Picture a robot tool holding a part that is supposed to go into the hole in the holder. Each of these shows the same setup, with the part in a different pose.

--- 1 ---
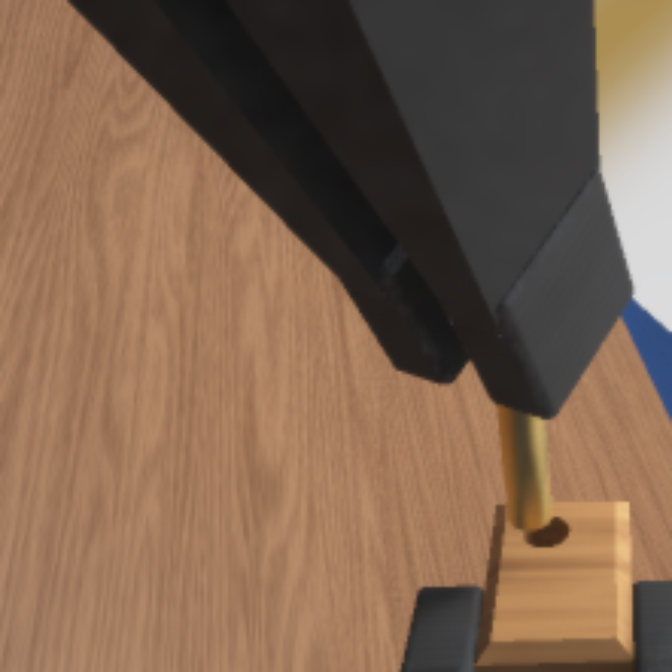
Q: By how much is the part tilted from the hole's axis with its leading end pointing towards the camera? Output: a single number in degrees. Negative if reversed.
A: 0
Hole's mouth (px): (545, 531)

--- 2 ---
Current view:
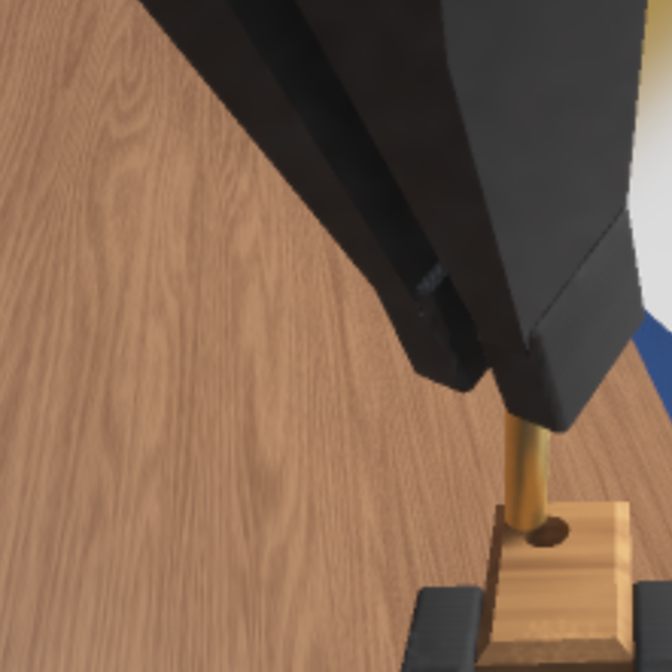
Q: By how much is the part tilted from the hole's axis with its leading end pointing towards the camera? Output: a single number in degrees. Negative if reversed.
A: -1
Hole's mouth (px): (545, 531)

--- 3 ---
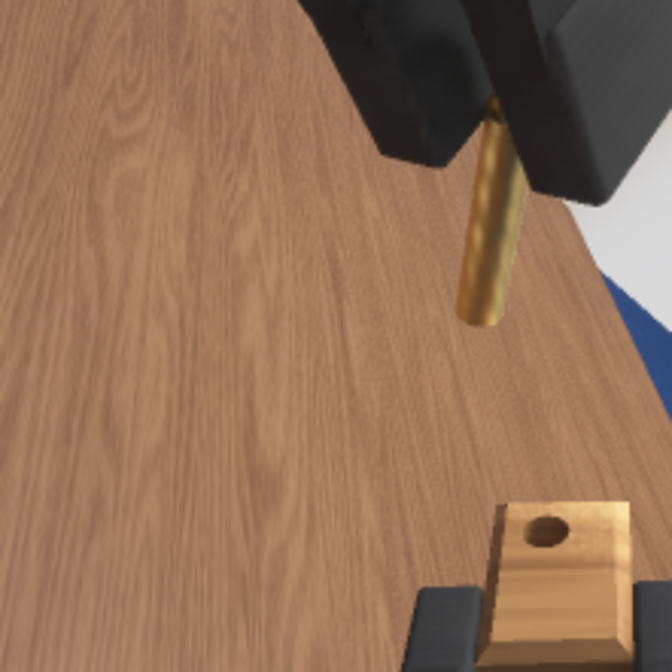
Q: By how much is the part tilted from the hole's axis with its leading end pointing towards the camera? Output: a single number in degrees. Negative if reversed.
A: -15
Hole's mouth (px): (545, 531)

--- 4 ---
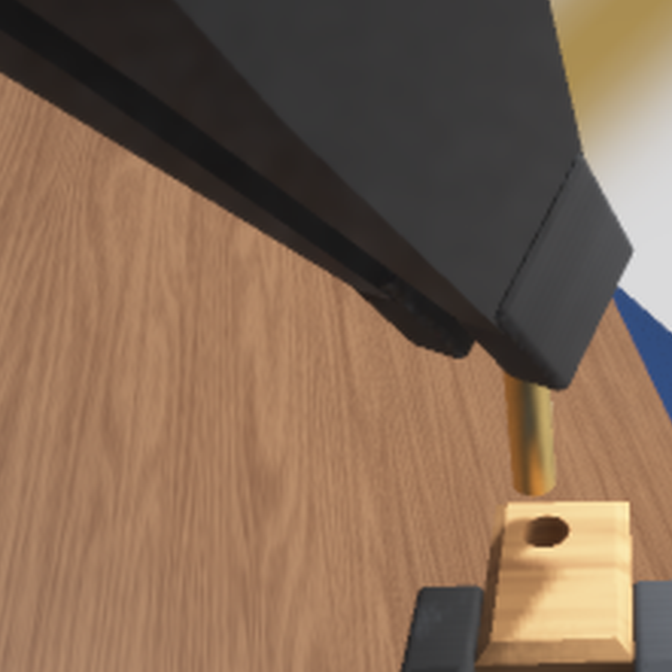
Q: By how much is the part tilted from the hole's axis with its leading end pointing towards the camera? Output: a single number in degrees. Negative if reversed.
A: 1
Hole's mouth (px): (545, 531)

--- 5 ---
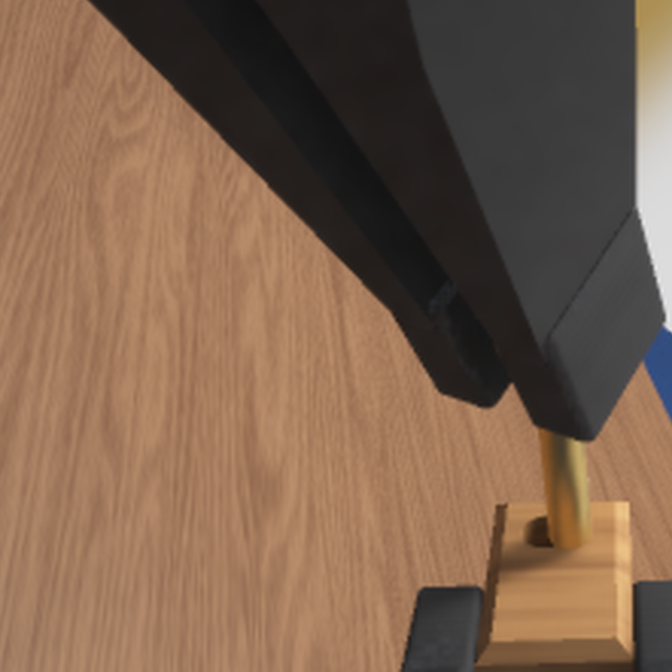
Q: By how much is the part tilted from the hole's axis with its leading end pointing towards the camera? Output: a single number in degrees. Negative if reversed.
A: 2
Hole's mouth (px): (545, 531)

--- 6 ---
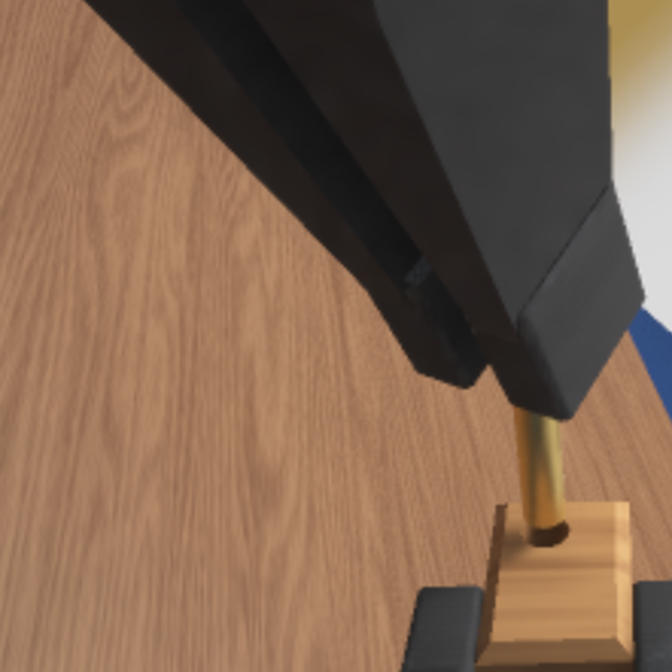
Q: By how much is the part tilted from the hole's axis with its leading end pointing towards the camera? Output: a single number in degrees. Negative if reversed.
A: 0
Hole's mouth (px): (545, 531)

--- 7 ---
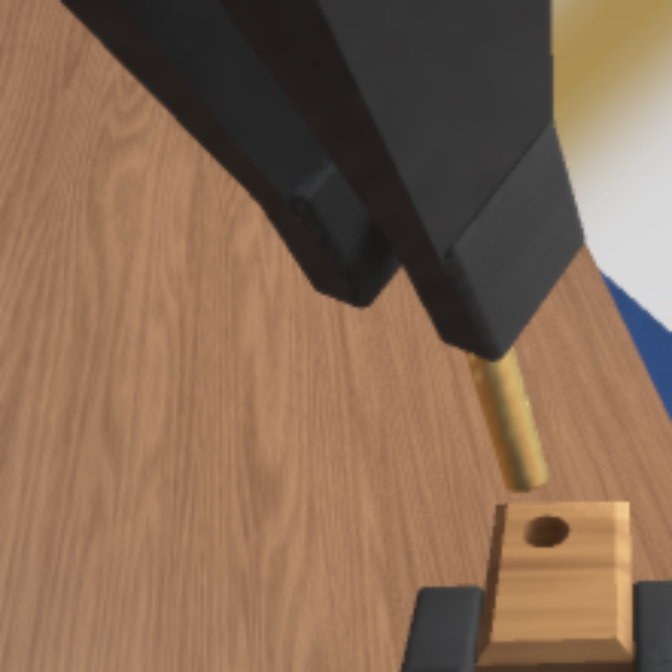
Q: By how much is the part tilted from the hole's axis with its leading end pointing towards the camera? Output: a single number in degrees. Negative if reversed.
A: 13
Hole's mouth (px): (545, 531)

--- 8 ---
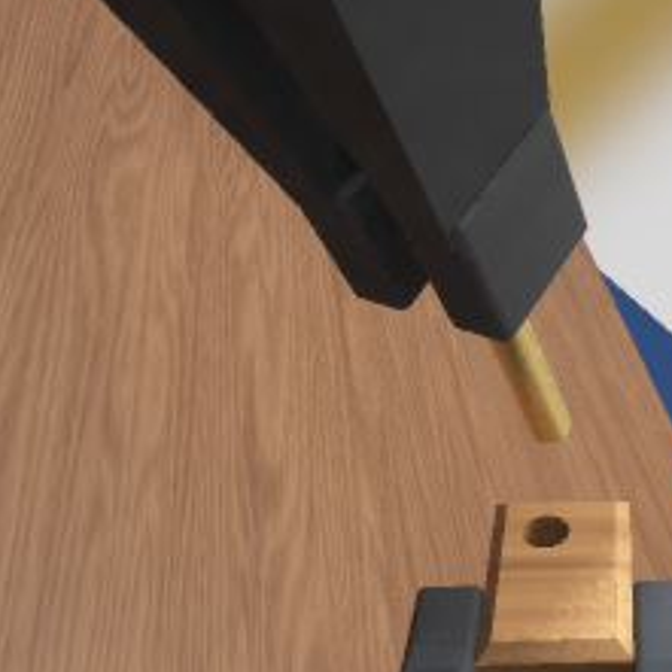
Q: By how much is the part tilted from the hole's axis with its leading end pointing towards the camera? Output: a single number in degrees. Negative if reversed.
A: -4
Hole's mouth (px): (545, 531)
